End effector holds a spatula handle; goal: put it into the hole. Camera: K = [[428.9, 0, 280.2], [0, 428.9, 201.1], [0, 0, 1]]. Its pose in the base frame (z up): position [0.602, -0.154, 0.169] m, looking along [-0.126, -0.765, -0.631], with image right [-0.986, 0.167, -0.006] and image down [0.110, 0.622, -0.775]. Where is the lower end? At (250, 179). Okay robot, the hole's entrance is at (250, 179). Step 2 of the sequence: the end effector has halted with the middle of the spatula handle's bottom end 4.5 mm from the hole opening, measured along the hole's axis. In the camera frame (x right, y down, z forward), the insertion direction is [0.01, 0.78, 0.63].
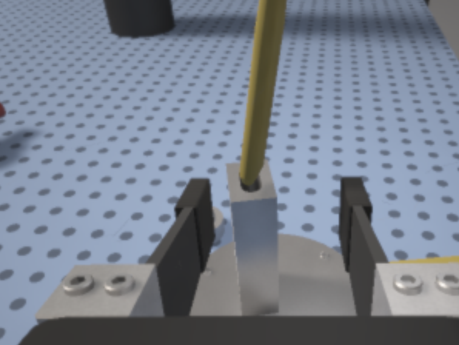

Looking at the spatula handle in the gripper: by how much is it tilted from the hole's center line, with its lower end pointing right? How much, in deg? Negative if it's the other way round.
-9

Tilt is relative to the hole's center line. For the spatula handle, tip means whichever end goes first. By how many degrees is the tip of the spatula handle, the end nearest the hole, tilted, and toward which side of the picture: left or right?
9° to the left

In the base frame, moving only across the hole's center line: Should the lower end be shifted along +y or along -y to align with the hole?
-y

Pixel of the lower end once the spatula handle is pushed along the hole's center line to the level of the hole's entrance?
(251, 189)

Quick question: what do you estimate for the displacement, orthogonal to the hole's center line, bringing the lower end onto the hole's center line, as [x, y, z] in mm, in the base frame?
[-0.3, -6.0, 0.0]

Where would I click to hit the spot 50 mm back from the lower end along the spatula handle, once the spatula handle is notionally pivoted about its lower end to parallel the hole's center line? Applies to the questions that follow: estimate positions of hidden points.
(241, 31)

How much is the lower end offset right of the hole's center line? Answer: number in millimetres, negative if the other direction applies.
0

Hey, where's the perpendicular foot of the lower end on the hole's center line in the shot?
(249, 169)

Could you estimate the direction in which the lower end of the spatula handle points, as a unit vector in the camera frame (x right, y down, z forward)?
[-0.15, 0.79, 0.59]

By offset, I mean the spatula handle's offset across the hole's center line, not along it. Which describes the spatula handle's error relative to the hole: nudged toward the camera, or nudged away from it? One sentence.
It's nudged toward the camera.

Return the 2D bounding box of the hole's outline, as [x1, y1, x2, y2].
[238, 167, 261, 192]

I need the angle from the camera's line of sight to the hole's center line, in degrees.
54°

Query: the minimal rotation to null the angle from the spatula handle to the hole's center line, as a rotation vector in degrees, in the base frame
[-1, 9, 0]

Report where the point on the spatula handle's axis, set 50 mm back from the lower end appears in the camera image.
(269, 31)

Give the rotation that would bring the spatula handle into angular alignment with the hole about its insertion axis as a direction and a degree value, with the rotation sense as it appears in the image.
anticlockwise 27 deg

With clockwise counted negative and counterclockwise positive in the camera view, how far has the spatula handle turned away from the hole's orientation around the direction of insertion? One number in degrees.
-27°
